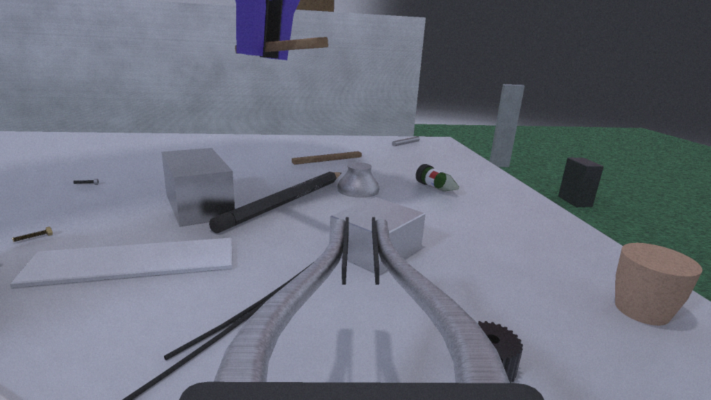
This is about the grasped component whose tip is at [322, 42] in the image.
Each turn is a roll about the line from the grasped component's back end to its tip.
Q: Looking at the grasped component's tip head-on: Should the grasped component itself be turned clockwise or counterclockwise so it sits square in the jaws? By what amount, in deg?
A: 12 degrees clockwise
